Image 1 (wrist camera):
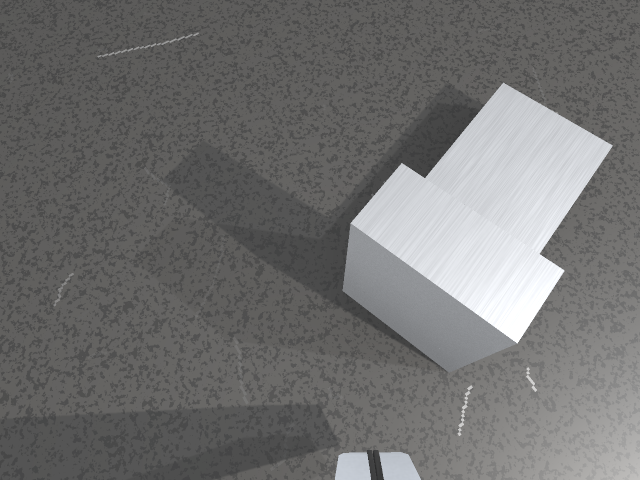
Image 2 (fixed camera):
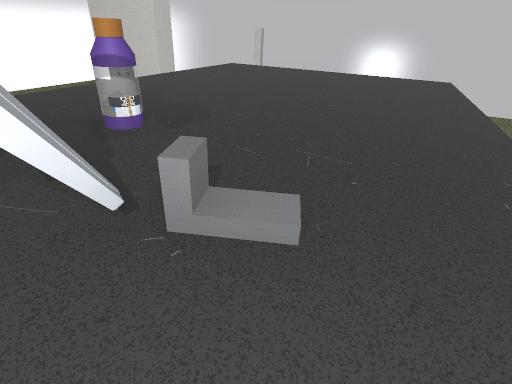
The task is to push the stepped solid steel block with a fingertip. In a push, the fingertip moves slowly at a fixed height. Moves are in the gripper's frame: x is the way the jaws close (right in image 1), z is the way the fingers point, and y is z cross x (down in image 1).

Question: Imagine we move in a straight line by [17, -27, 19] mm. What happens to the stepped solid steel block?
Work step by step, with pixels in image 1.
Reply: The push goes from [372, 465] to [433, 315].
In image 1, it goes mostly up.
The center of mass is at [465, 234].
The push's line passes through the center of mass.
Pushing up, through the center of mass, slides it with almost no turn.
Answer: It slides along with almost no turn.

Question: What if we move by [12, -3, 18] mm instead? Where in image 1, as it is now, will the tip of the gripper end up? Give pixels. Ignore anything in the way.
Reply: [412, 404]
